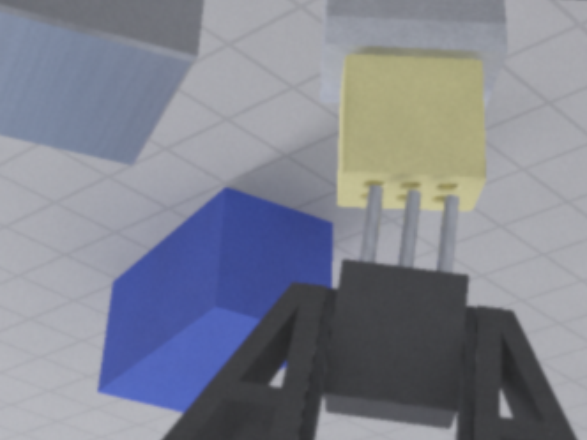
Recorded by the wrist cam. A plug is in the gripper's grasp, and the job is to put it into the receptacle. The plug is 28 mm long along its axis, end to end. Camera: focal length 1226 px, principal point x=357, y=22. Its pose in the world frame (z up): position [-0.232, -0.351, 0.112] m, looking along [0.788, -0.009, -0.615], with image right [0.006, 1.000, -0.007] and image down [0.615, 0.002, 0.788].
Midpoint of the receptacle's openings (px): x=409, y=192
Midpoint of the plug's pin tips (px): x=413, y=199
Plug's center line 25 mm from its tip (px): x=391, y=386
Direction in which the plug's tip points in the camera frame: [0.13, -0.86, 0.49]
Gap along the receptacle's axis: 3 mm
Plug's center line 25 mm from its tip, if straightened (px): x=413, y=390
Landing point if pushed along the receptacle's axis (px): x=413, y=180
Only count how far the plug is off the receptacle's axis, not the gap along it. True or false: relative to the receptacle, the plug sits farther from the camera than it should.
False
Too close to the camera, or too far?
Too close.
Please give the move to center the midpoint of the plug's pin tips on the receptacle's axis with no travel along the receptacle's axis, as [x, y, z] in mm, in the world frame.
[4.9, -0.4, -1.0]
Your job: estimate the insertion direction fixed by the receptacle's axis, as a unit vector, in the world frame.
[-0.19, 0.01, -0.98]
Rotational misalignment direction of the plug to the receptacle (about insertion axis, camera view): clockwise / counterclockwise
counterclockwise
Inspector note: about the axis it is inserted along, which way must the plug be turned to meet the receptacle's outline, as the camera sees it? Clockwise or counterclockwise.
clockwise
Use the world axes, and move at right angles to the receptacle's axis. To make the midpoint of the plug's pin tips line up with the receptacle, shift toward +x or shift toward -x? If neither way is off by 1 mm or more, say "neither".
+x
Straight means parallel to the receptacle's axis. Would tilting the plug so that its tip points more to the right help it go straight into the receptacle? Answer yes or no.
no
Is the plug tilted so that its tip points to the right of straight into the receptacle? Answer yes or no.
yes
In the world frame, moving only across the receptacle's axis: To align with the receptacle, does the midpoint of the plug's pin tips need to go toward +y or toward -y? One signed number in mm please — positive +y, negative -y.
0
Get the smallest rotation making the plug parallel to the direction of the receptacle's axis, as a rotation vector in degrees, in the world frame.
[-6, 2, 1]
